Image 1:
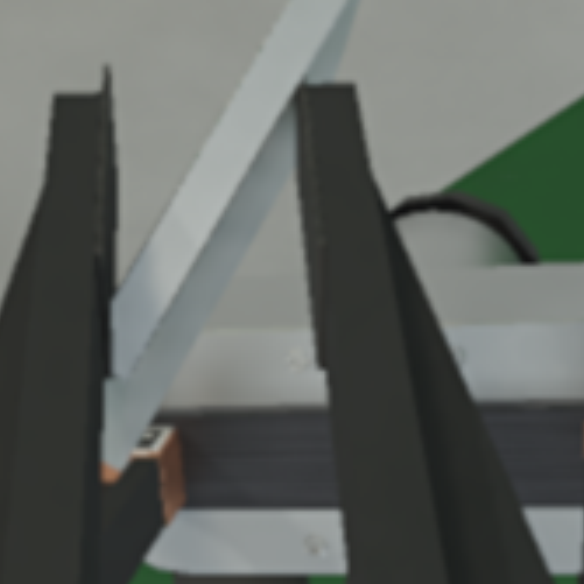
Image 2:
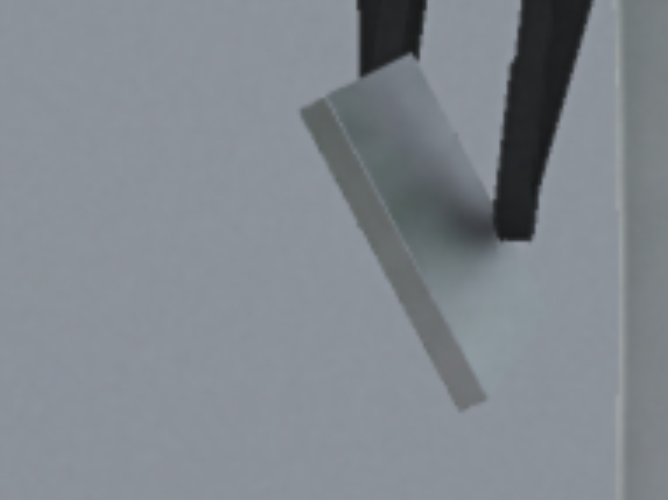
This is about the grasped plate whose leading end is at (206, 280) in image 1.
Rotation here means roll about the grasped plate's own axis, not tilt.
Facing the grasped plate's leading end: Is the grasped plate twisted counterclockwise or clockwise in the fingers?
Counterclockwise
